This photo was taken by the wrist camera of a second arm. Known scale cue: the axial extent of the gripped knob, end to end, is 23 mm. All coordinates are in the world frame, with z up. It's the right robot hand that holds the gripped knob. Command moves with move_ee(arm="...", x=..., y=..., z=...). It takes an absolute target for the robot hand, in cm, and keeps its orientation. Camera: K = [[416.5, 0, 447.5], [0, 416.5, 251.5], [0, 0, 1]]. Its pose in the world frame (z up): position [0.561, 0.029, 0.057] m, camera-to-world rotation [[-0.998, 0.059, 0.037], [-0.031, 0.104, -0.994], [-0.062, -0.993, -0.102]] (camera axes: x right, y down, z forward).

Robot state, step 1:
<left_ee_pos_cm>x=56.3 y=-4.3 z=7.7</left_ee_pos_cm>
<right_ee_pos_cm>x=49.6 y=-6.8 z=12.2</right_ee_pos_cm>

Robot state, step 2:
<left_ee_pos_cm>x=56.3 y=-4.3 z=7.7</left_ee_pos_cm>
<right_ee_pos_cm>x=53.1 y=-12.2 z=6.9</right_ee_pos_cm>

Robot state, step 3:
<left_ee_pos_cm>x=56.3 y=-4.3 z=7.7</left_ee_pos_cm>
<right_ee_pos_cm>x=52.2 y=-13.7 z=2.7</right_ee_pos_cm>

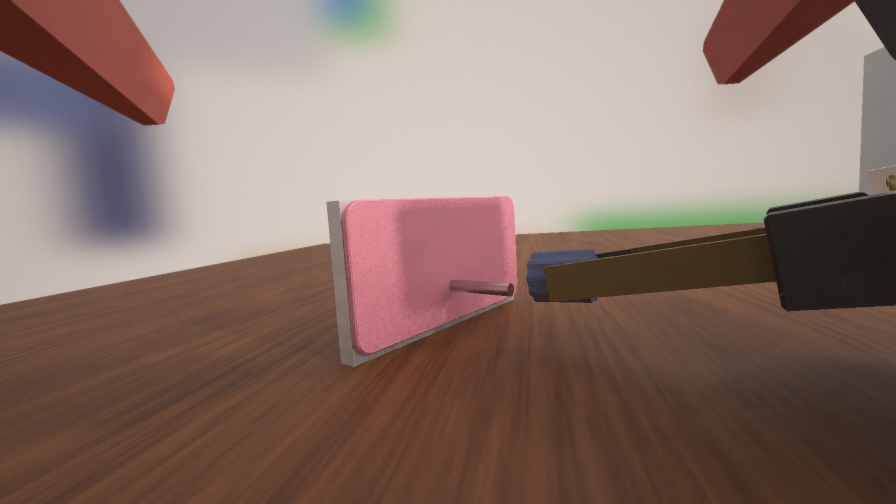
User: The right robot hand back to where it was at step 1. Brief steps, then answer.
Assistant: Now at x=52.2 y=-13.7 z=2.7
Move by x=-2.6 y=6.9 z=9.5
x: 52.2 - 2.6 = 49.6
y: -13.7 + 6.9 = -6.8
z: 2.7 + 9.5 = 12.2
=> move_ee(arm="right", x=49.6, y=-6.8, z=12.2)
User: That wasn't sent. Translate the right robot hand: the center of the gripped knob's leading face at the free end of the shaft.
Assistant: move_ee(arm="right", x=53.2, y=-14.5, z=2.0)
